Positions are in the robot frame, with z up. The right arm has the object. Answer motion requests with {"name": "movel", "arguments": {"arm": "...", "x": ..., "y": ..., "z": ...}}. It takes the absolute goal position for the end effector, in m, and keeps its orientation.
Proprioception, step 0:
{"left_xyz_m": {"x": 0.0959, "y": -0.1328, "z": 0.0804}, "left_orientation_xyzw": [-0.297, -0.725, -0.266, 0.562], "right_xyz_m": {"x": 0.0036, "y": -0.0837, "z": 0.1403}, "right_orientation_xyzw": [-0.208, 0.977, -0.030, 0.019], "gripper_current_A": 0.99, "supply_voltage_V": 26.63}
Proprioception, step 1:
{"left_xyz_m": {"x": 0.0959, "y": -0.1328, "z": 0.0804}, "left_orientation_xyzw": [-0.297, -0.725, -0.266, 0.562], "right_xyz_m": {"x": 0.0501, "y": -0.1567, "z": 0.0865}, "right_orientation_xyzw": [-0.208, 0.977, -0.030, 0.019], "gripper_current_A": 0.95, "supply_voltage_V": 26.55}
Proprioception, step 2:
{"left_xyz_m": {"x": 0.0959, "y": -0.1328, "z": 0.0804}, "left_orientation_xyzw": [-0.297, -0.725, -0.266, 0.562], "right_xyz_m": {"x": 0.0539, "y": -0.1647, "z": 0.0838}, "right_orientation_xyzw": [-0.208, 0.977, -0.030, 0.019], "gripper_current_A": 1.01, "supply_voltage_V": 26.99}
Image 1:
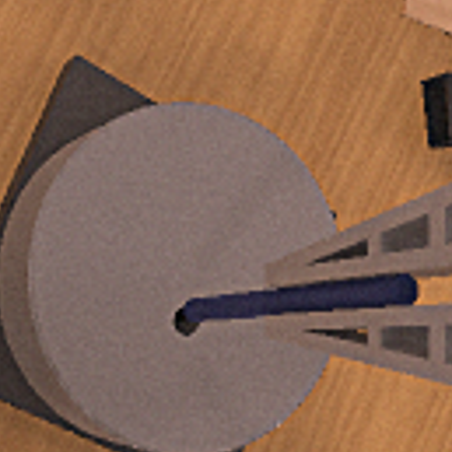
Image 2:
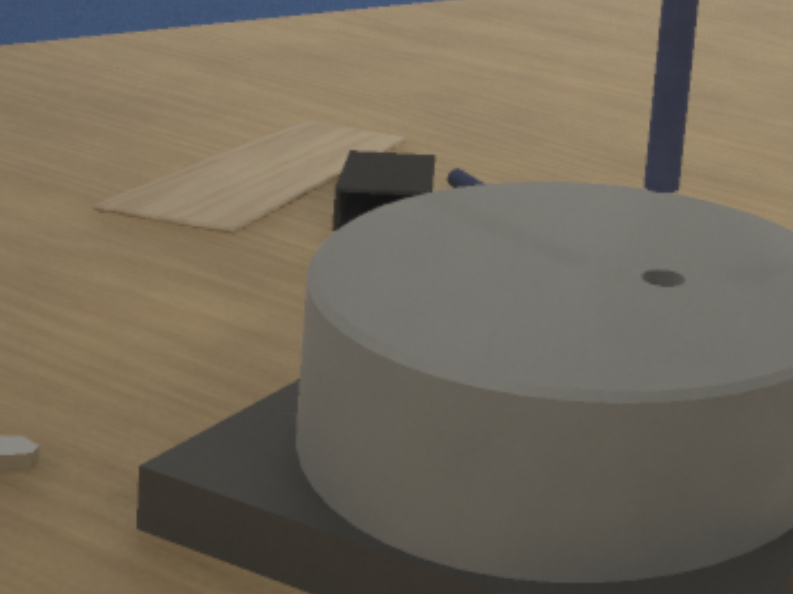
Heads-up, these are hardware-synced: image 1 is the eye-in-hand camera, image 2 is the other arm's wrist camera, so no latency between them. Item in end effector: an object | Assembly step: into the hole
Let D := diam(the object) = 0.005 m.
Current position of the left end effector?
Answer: {"x": 0.0959, "y": -0.1328, "z": 0.0804}
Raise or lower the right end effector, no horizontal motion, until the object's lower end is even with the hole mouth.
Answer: {"name": "movel", "arguments": {"arm": "right", "x": 0.0539, "y": -0.1647, "z": 0.0679}}
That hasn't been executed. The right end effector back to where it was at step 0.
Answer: {"name": "movel", "arguments": {"arm": "right", "x": 0.0036, "y": -0.0837, "z": 0.1403}}
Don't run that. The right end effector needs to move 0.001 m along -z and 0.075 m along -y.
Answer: {"name": "movel", "arguments": {"arm": "right", "x": 0.0539, "y": -0.2397, "z": 0.0828}}
